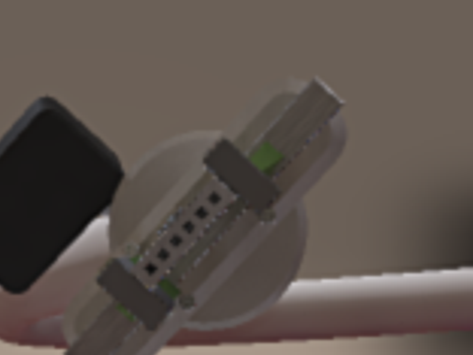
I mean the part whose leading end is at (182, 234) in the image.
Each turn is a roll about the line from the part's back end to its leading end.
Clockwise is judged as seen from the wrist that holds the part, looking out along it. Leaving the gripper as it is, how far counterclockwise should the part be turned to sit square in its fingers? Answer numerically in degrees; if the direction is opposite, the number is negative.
0
